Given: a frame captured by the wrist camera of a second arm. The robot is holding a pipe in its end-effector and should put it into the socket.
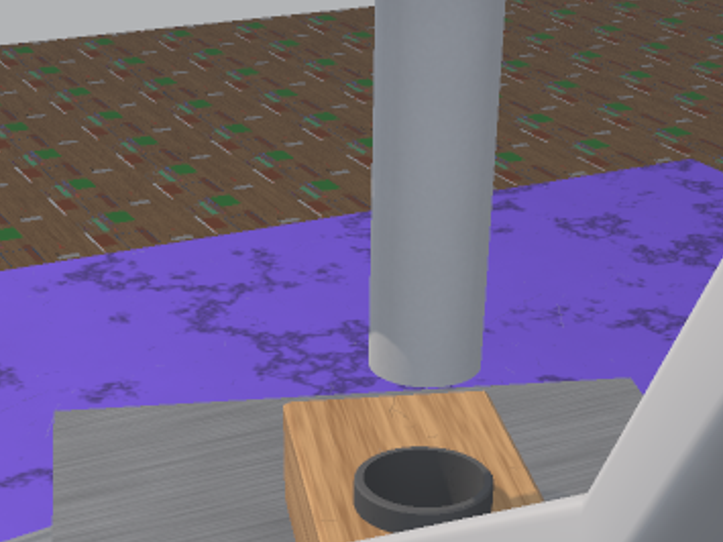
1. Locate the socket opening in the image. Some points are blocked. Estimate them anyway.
(424, 477)

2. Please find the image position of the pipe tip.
(424, 363)

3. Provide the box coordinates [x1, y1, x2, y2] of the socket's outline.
[363, 449, 484, 507]

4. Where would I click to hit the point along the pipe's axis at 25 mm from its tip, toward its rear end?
(431, 212)

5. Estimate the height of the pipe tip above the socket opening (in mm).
21.5 mm

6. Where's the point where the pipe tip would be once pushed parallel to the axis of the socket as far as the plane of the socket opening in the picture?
(419, 479)

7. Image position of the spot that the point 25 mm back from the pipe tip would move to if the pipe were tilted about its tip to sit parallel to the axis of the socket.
(431, 212)

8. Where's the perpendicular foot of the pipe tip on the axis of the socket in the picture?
(429, 362)

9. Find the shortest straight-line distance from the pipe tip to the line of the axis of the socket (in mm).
1.0 mm
